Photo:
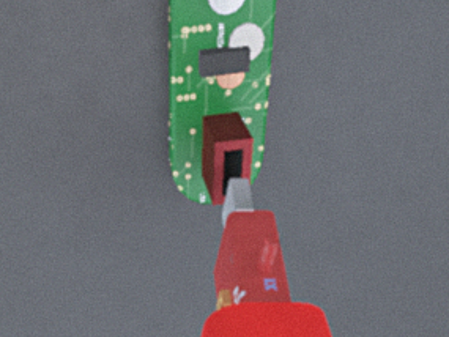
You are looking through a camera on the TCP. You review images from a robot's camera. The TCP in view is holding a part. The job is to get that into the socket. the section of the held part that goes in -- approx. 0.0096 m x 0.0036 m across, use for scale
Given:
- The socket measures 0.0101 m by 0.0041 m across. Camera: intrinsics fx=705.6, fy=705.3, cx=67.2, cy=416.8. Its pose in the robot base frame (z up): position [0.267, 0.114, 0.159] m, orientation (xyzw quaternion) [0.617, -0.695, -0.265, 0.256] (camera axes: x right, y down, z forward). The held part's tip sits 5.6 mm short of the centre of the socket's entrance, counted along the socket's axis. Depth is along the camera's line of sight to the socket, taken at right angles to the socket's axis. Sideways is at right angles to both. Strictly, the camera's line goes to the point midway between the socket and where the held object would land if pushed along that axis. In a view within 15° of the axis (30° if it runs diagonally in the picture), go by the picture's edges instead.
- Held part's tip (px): (234, 196)
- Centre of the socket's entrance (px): (232, 173)
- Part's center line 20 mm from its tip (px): (246, 268)
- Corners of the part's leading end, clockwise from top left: (230, 178), (247, 178), (238, 212), (222, 212)
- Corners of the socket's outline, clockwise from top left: (223, 150), (243, 148), (240, 194), (221, 196)
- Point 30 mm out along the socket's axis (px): (265, 245)
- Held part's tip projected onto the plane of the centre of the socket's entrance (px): (229, 184)
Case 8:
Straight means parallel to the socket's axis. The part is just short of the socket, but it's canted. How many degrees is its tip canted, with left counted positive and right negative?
-10°
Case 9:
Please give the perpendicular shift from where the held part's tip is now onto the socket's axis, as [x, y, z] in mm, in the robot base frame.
[2.4, -0.6, 0.0]
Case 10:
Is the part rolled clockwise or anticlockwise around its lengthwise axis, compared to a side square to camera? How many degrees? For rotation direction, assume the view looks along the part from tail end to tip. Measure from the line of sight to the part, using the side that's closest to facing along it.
Clockwise, 17°
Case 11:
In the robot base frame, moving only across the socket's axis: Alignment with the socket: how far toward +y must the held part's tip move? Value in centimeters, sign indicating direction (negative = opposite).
-0.06
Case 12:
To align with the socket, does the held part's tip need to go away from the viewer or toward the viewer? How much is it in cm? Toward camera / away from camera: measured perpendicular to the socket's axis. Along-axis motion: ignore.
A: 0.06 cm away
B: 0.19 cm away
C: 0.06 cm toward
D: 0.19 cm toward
D
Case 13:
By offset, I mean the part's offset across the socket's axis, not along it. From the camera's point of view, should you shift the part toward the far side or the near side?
The near side
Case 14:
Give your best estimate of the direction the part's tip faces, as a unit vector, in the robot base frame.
[0.27, -0.06, -0.96]
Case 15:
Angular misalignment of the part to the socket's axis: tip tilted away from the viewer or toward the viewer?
Toward
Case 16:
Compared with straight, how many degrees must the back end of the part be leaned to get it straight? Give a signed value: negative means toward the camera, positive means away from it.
-13°
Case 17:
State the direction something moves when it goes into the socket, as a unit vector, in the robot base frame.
[0.00, 0.00, -1.00]
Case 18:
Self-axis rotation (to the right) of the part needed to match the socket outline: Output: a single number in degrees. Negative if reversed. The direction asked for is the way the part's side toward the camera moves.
-5
